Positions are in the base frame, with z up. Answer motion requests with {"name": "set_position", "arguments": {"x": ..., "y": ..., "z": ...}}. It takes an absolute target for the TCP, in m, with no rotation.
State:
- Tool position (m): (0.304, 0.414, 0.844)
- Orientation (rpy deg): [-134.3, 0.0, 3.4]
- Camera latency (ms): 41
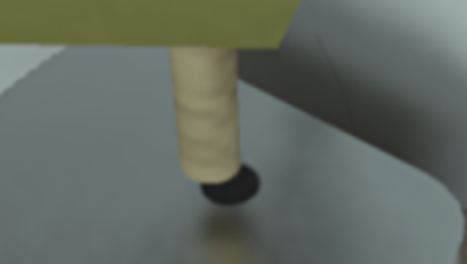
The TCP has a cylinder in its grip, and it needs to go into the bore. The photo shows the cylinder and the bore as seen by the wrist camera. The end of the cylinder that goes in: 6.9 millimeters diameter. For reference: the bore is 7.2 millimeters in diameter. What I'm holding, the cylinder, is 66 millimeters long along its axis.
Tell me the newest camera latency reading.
41 ms

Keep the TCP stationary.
{"name": "set_position", "arguments": {"x": 0.304, "y": 0.414, "z": 0.844}}
